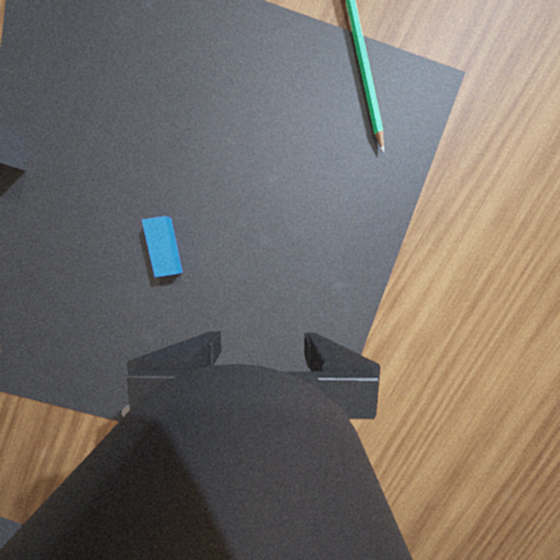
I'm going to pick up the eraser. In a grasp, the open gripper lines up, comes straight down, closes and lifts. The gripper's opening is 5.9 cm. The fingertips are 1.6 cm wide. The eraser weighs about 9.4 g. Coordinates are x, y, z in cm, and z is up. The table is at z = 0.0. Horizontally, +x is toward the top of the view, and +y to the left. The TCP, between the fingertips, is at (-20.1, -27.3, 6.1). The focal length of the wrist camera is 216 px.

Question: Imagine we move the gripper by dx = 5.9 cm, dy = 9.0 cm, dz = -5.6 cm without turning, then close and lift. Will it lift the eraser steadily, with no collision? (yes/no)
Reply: yes

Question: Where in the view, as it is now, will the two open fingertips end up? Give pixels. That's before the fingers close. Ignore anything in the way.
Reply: (137, 256) and (201, 257)

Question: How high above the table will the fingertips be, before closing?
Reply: 0.6 cm
